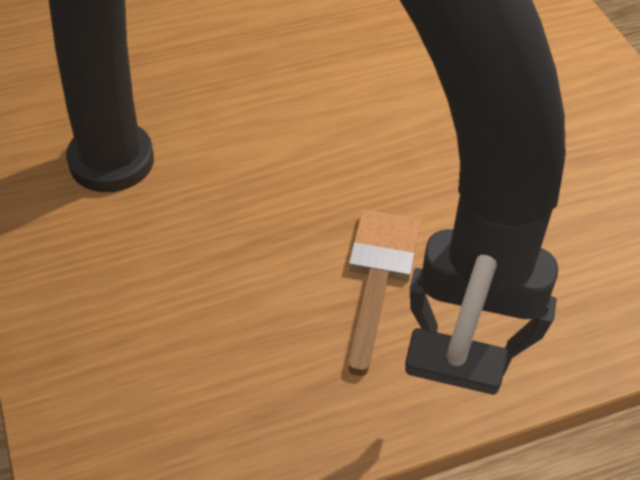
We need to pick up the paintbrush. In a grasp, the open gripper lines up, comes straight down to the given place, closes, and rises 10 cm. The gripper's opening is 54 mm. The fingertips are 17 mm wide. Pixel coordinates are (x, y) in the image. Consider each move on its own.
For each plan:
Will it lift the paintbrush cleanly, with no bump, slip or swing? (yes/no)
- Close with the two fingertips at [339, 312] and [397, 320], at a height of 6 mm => yes
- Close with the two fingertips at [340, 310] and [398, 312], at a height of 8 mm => yes
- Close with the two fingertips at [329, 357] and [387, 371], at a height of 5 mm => yes
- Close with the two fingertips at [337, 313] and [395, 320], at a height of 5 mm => yes
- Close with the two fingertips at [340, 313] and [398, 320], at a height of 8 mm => yes
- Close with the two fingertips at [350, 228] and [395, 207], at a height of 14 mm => no
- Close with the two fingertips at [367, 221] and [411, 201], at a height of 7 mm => no
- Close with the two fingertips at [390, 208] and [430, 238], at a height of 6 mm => no
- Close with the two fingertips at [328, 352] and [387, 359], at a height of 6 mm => yes
